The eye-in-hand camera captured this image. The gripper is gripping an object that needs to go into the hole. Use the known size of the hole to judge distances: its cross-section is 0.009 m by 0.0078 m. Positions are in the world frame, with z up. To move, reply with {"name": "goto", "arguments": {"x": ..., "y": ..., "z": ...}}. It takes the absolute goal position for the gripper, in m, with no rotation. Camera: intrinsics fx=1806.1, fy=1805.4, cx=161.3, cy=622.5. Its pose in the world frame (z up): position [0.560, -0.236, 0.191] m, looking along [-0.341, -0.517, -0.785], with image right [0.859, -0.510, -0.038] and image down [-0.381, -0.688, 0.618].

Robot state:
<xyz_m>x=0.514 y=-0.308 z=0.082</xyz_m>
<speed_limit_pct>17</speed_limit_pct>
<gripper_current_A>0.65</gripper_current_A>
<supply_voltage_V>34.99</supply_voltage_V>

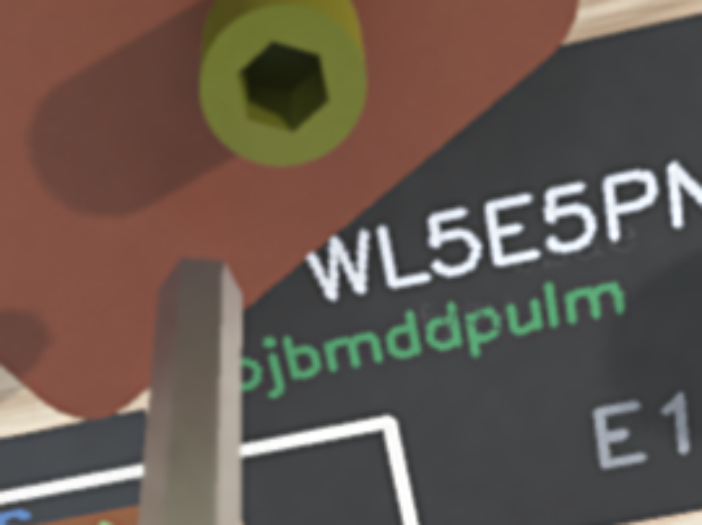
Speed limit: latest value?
17%
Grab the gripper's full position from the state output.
x=0.514 y=-0.308 z=0.082
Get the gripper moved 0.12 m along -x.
{"name": "goto", "arguments": {"x": 0.394, "y": -0.308, "z": 0.082}}
